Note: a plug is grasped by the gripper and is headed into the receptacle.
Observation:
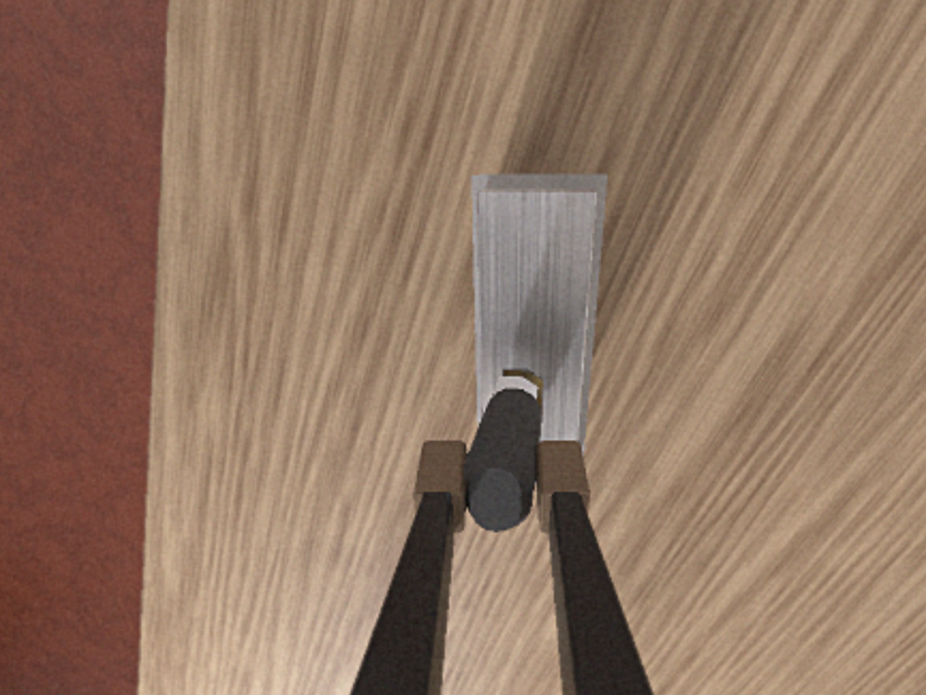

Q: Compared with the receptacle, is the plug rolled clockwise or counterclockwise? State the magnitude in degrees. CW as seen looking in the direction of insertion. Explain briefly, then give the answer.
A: Across its tip, its midline runs from [499, 406] to [536, 407]
Matched to the receptacle, that would run from [499, 406] to [536, 407]
So it's rolled about 0°
=> 0 degrees
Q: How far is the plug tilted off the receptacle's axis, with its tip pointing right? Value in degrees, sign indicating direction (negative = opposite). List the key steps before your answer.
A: Tip at [518, 406]
50 mm back along its center line: [498, 487]
If it were straight, that would be at [504, 487]
The difference has a component of 6.0 px left
At about 4.5 px/mm, that's 6.0 / 4.5 = 1.3 mm
Its tail end leans asin(1.3 / 50) = 1° that way, so its tip points right
=> 1
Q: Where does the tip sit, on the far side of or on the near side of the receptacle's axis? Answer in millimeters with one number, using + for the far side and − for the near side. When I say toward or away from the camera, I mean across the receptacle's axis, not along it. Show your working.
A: Tip at [518, 406], receptacle at [523, 400]
Gap along the axis ≈ 5.3 mm
Pushed straight in, it lands at [519, 400]
Its miss has a component of 0.6 px to the far side
Scale that way ≈ 3.04 px/mm
Offset = 0.6 / 3.04 = 0.2 mm
=> 0.2
